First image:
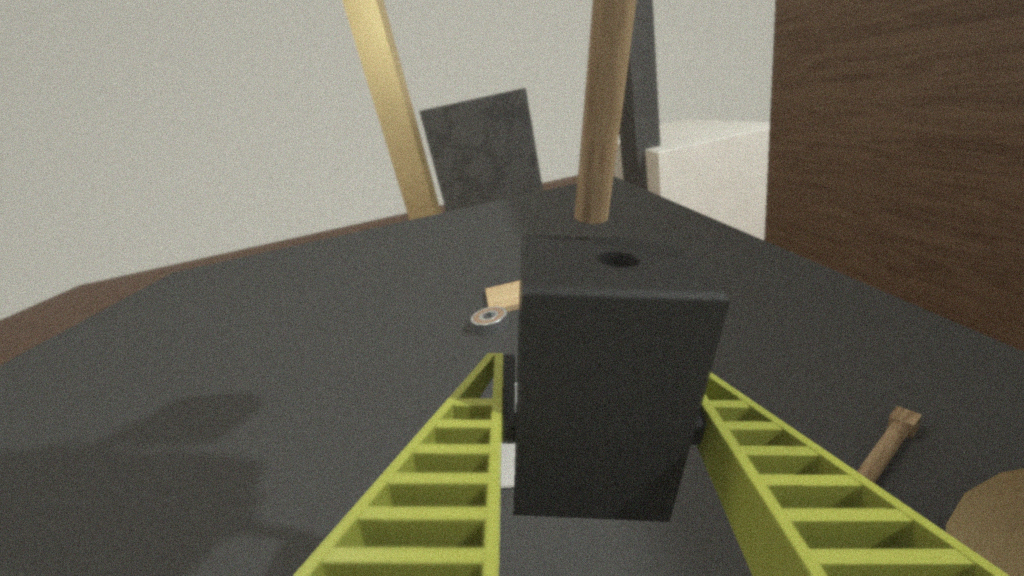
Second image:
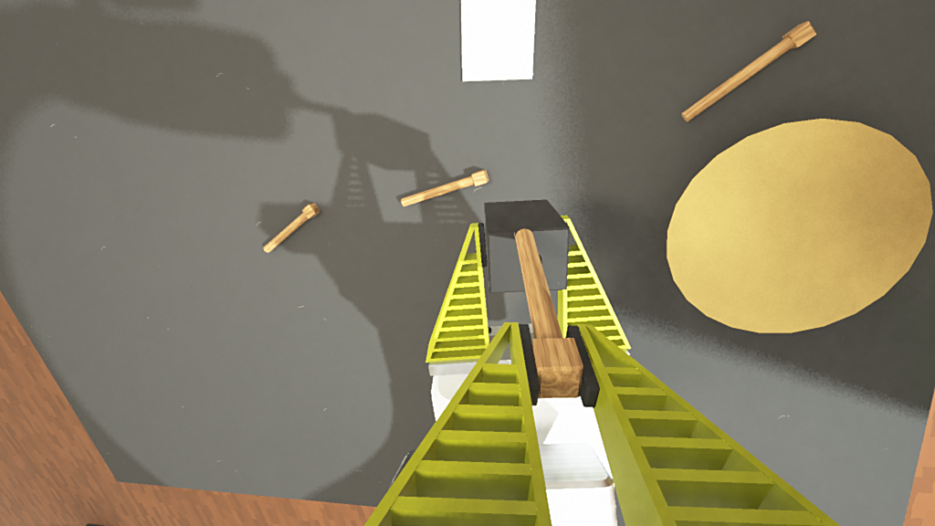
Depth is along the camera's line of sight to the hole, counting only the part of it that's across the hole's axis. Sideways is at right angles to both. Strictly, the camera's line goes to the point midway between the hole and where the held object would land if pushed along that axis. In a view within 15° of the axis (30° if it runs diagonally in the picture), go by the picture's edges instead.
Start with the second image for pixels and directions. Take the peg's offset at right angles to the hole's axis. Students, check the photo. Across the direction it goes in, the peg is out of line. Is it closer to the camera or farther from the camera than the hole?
Closer

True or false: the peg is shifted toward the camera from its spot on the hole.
True

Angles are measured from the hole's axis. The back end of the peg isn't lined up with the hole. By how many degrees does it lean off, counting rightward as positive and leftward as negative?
-3.4°

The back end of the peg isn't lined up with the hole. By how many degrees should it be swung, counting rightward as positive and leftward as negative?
+3.4°

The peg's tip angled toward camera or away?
toward

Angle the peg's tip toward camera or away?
away
